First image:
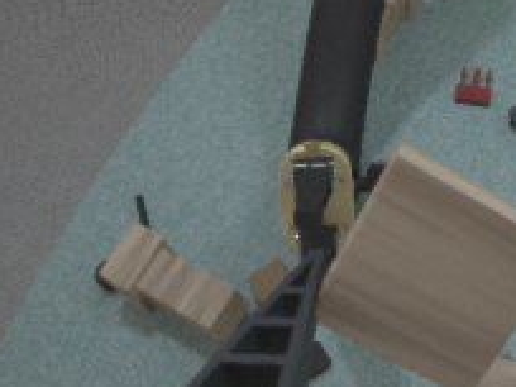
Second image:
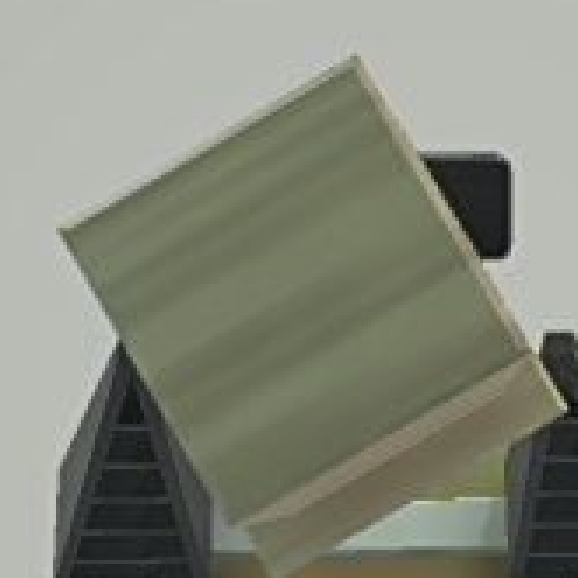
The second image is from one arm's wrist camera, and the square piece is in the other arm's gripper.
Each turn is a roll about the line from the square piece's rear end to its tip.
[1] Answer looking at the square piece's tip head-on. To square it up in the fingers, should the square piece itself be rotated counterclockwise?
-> no
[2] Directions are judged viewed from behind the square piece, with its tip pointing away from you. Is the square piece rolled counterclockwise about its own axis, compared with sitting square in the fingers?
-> no
